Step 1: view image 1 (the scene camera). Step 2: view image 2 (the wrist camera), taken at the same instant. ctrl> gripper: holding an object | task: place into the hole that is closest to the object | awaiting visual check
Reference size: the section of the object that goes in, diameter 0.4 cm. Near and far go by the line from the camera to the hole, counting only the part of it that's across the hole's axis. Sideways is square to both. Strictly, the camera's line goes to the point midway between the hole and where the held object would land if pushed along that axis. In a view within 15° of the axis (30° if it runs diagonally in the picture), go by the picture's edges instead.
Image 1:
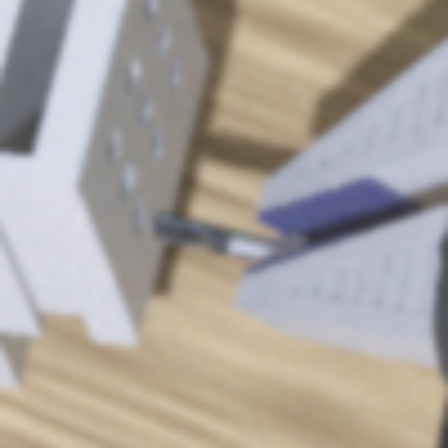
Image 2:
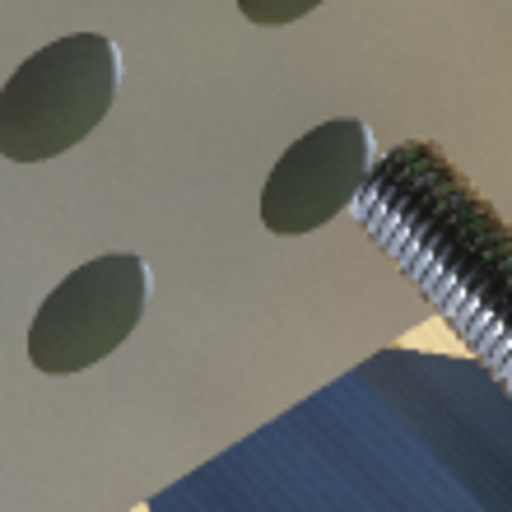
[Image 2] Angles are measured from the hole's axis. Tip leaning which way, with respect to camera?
Toward the camera.
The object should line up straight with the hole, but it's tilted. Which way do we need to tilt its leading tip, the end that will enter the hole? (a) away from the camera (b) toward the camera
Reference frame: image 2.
a
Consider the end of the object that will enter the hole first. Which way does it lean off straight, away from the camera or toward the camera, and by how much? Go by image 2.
Toward the camera, 7.3°
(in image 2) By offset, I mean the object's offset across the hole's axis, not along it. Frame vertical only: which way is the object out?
Toward the top
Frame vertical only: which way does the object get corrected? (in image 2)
Toward the bottom
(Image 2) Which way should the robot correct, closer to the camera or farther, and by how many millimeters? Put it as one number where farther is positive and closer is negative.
-1 mm
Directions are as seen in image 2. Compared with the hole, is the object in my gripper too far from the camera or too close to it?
It's too far from the camera.
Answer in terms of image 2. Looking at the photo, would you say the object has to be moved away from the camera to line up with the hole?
No
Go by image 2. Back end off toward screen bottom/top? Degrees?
Toward screen bottom, 3.9°
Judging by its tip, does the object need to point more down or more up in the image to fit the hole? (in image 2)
down
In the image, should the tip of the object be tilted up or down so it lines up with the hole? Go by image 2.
down
